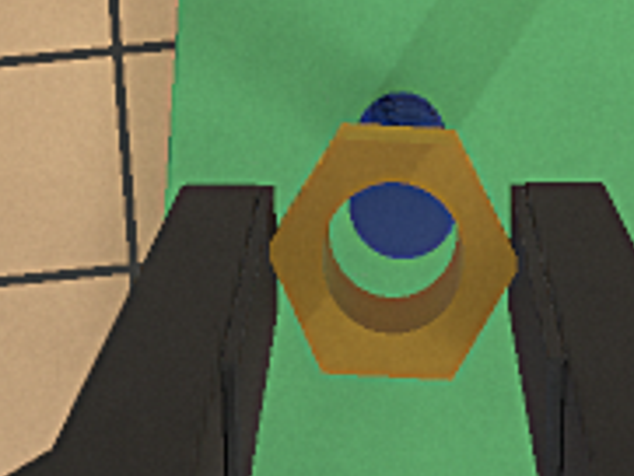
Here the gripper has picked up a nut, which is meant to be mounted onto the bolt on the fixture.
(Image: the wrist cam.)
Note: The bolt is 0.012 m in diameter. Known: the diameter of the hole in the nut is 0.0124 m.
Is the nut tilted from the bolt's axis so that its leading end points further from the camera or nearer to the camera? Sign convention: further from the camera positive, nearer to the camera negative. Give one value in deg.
6.5
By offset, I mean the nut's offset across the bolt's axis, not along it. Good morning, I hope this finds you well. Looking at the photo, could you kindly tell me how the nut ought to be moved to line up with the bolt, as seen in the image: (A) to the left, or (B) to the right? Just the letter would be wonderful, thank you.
B
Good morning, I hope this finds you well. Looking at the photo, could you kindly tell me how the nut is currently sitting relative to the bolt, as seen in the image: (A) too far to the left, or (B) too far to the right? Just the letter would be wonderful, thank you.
A
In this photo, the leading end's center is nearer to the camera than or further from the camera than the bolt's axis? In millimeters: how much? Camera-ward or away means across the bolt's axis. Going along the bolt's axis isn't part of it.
0 mm
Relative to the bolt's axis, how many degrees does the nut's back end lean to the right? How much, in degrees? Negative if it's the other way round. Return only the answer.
-0.1
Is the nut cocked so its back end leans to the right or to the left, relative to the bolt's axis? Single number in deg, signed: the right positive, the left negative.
-0.1
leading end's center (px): (393, 228)
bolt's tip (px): (403, 204)
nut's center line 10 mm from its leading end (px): (393, 256)
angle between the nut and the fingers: 20.0 degrees
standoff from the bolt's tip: 8 mm
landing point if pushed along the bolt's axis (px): (393, 202)
